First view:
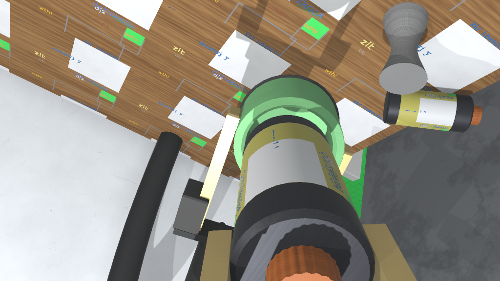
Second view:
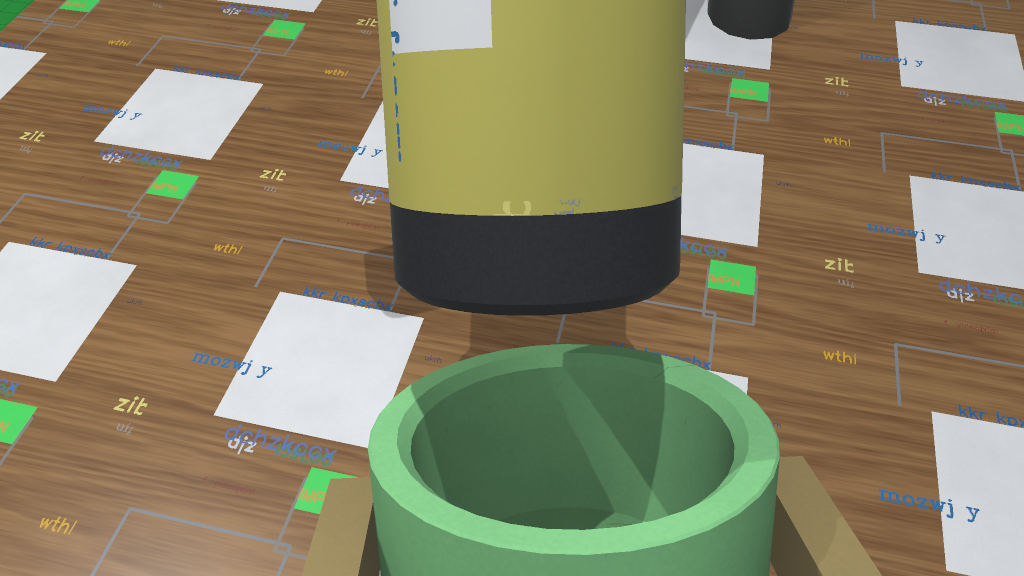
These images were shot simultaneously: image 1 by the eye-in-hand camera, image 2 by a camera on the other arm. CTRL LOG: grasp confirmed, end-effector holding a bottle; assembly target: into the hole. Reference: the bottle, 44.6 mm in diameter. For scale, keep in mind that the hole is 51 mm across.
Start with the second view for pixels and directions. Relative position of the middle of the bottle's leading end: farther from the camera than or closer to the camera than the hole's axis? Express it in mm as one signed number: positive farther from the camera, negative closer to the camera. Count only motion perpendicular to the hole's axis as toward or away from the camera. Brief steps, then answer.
The second view: leading end at [536, 281], hole at [570, 423]
The first view: leading end at [286, 154], hole at [288, 149]
Let g be the gap along the axis, d the offset away from the second view's camera, and s the offset to the right in the second view
s ≈ -5.0 mm
In the second view it looks 22.3 mm out along the axis: 0.87 g + 0.49 d + 0.01 s = 22.3
In the first view it looks 2.7 mm out along the axis: 0.47 g - 0.79 d + 0.39 s = 2.7
Solving: g = 21.7 mm, d = 7.0 mm
So: 7.0
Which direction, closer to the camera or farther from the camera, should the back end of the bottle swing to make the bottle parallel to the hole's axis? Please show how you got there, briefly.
If it were straight, the bottle would be seen about 71° from end-on
It's seen about 77° from end-on
Its back end leans 77 - 71 = 6° farther from the camera, so its leading end points closer to the camera
So: closer
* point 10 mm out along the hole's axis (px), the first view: [288, 157]
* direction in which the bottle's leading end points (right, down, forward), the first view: [0.02, -0.36, 0.93]
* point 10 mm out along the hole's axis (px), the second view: [570, 366]
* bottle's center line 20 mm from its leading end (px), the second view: [534, 154]
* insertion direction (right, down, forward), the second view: [0.03, 0.94, 0.34]
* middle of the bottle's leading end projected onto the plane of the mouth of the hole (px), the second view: [539, 403]
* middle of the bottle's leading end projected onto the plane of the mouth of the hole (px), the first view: [285, 136]
